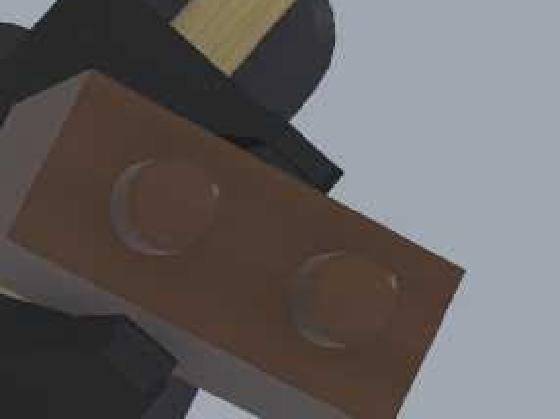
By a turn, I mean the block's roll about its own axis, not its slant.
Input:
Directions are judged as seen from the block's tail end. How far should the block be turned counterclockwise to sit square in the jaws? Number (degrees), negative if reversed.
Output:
+13.6
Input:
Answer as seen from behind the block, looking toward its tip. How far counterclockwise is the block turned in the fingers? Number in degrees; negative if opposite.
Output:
-13.6
